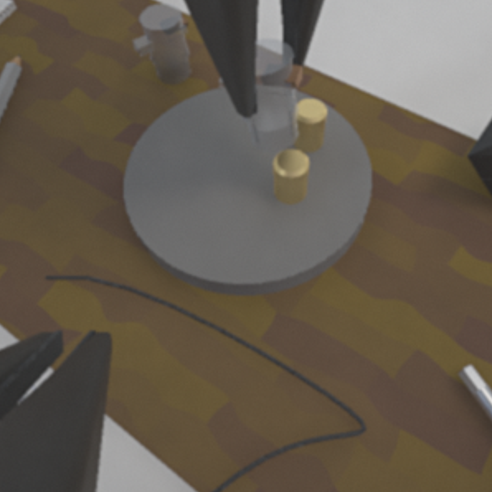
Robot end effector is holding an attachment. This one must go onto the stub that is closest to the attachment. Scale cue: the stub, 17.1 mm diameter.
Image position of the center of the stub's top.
(291, 160)

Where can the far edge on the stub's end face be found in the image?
(291, 149)

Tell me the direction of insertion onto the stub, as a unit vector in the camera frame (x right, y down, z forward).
[0.04, 0.52, 0.86]

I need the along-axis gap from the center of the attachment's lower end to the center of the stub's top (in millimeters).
8 mm

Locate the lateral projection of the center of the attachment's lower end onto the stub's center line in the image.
(291, 150)

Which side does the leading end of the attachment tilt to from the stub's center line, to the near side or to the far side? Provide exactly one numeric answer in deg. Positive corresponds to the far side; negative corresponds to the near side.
-6

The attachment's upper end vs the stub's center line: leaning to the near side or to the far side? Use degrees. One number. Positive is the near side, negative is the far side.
-6

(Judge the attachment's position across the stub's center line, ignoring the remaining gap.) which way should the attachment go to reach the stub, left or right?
right

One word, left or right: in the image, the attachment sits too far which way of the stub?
left

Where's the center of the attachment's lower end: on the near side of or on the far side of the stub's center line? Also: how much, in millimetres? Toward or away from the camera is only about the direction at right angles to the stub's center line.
Far side, 8 mm

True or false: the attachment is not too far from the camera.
False

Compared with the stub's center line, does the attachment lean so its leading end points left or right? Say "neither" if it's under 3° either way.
Right

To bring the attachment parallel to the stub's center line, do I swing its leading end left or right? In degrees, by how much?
Left, 6°
